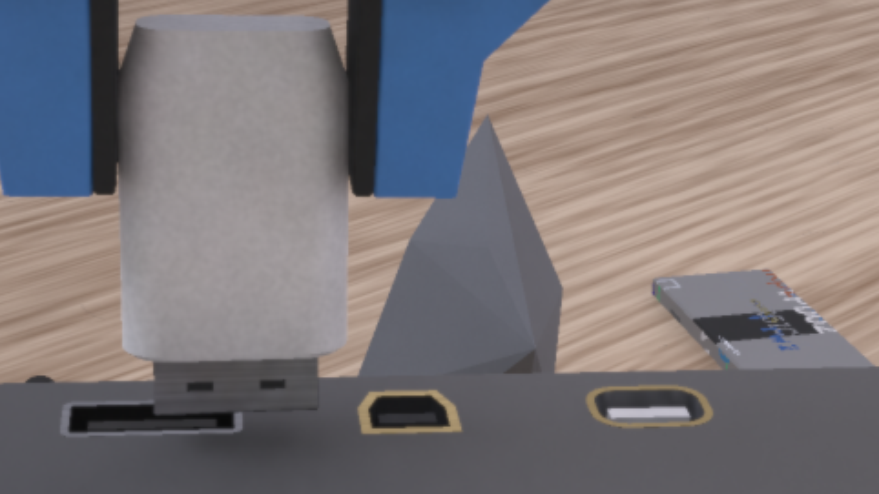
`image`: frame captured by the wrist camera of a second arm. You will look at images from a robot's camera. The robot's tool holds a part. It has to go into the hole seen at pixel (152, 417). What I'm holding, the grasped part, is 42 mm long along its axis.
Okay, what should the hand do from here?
Swing the part's back end 5° toward the viewer, pivoting on its lower end. Shift the part 8.9 mm to the left and 4.5 mm away from the viewer. Then guide it straight in.
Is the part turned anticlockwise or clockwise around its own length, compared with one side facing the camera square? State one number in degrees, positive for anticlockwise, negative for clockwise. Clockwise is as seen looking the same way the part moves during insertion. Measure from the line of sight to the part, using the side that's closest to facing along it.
1
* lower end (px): (236, 403)
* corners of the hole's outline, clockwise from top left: (70, 406), (233, 402), (234, 429), (68, 433)
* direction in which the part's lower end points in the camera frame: [-0.05, 0.96, 0.27]
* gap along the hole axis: 3.8 mm
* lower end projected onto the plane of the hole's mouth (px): (235, 434)
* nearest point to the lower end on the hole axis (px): (152, 386)
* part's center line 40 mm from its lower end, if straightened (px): (239, 46)
